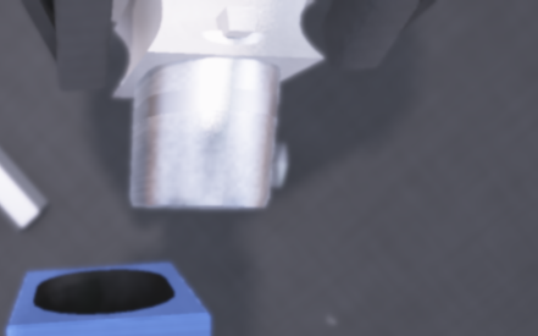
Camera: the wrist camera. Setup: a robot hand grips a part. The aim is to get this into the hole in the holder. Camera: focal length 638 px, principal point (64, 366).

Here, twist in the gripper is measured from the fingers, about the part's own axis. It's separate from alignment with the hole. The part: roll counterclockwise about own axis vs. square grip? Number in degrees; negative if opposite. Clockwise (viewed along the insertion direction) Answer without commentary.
+2.5
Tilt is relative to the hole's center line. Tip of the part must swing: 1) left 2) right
2
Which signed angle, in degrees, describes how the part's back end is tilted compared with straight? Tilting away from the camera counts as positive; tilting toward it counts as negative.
+7.2°
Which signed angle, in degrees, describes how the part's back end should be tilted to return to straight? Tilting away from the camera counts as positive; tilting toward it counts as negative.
-7.2°
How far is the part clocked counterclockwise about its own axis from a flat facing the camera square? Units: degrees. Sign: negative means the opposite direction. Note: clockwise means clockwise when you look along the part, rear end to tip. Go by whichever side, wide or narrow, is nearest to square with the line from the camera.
+15.2
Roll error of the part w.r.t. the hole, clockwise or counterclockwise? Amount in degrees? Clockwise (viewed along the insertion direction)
5.3° counterclockwise
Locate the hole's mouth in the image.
(102, 288)
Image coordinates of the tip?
(194, 207)
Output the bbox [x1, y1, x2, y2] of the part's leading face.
[132, 204, 264, 208]
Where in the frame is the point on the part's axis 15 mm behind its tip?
(200, 101)
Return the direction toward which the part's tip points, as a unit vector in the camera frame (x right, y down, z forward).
[-0.02, 0.97, 0.23]
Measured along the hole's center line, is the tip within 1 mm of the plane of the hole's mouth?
No
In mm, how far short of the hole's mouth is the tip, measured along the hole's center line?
11.7 mm
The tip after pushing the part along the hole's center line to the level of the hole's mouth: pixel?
(194, 282)
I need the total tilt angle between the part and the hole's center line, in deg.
8.4
